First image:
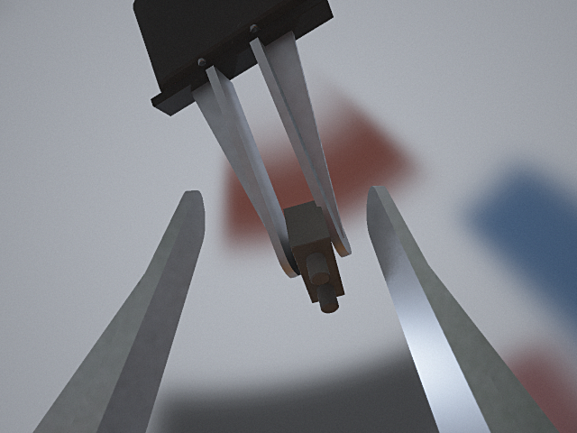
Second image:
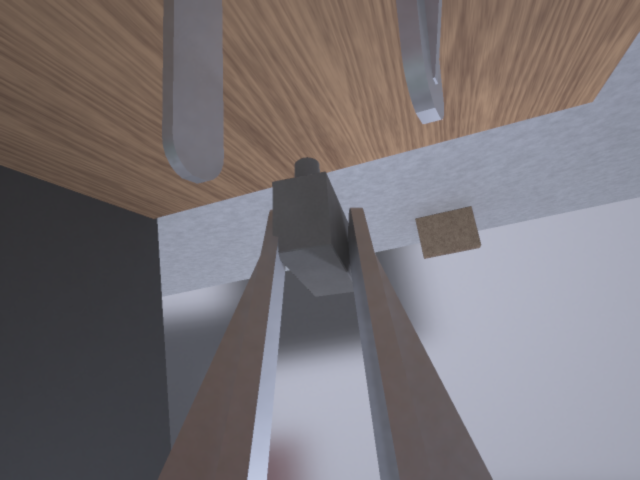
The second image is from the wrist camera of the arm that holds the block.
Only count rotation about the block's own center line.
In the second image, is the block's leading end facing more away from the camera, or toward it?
away

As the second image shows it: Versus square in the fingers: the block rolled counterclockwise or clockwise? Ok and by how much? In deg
counterclockwise, 14.2°

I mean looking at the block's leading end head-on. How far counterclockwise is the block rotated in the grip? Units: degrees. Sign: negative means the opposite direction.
-14.2

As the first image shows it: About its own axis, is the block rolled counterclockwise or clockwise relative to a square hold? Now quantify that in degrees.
clockwise, 14.2°

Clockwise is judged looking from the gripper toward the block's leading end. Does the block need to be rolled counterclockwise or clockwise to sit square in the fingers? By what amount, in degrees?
clockwise, 14.2°
